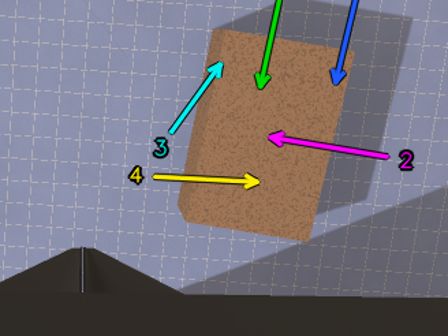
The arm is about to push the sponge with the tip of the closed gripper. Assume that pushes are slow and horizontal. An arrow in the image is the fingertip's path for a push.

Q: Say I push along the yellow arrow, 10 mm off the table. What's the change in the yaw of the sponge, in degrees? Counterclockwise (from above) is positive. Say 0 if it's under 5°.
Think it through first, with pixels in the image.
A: The push goes from [154, 176] to [257, 181].
In the image, it goes mostly right.
The center of mass is at [259, 133].
The push's line passes below the center of mass.
Pushing right, below the center of mass, turns it counterclockwise.
Answer: 36
